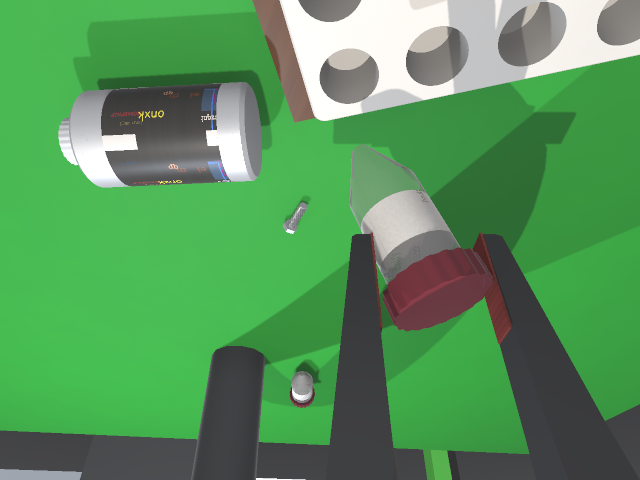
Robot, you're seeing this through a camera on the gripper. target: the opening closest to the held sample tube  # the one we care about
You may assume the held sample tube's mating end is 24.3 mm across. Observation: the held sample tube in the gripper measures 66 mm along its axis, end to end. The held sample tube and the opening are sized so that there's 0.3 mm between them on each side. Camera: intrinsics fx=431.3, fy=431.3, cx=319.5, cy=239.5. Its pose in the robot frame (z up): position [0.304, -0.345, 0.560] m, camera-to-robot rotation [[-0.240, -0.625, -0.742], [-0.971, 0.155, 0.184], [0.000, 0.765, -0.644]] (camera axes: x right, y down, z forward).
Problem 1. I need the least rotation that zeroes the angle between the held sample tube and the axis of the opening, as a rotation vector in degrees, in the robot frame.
[-16, 9, 0]
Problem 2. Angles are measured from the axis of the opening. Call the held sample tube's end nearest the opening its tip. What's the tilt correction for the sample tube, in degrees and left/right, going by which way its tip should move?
17° right
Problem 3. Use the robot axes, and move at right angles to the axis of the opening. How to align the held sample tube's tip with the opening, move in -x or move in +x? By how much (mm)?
5.7 mm +x
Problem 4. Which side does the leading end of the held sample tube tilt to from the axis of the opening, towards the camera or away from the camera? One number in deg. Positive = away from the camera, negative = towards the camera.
-7
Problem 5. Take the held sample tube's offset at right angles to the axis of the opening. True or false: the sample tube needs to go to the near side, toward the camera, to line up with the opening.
True
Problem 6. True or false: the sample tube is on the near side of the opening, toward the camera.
False
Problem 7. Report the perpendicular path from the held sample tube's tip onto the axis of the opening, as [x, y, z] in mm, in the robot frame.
[5.7, 1.0, 0.0]
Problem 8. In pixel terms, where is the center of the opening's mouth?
[349, 77]
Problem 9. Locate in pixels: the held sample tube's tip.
[359, 150]
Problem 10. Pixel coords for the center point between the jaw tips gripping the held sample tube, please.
[423, 242]
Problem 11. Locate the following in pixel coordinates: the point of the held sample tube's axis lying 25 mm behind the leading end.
[386, 199]
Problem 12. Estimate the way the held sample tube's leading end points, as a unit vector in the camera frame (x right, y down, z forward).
[-0.31, -0.77, 0.55]
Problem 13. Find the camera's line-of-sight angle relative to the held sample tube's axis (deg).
48
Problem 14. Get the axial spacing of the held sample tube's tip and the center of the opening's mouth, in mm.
42.0
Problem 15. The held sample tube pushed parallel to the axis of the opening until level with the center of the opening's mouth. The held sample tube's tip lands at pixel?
[354, 89]
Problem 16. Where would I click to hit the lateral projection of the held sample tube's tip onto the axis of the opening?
[354, 138]
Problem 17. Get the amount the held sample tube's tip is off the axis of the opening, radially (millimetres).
5.8
